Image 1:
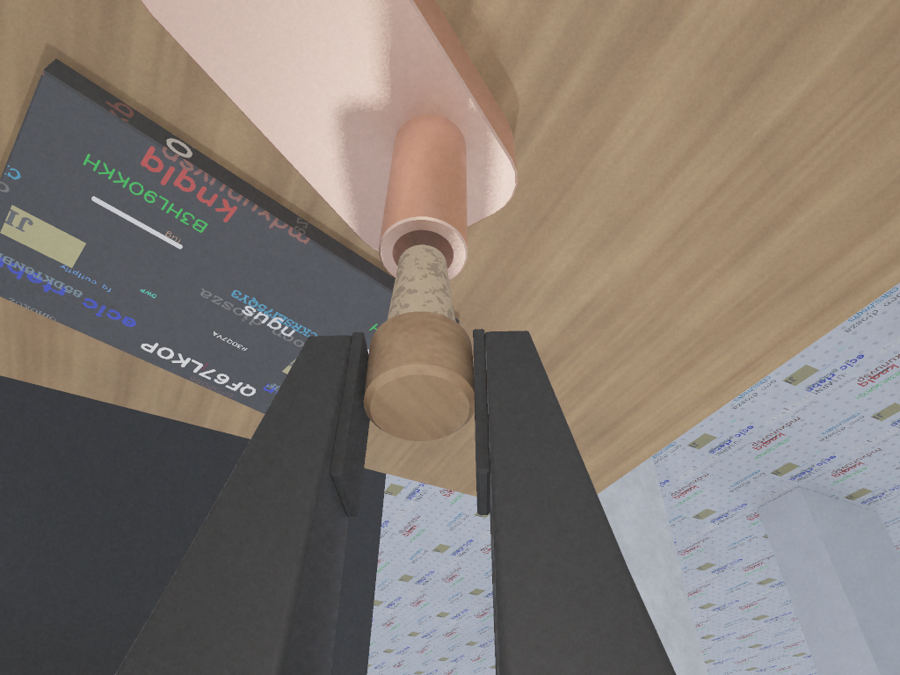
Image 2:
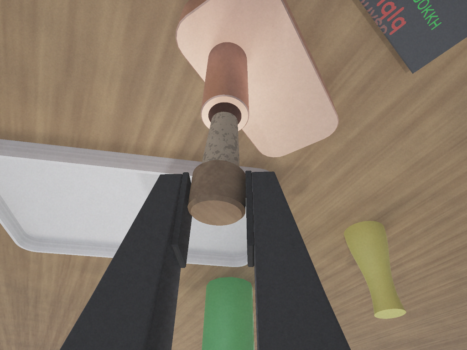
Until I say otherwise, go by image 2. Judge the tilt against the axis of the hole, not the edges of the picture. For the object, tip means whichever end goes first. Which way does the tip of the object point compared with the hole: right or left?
Right
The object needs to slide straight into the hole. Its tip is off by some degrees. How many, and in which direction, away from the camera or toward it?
6 degrees, toward the camera.
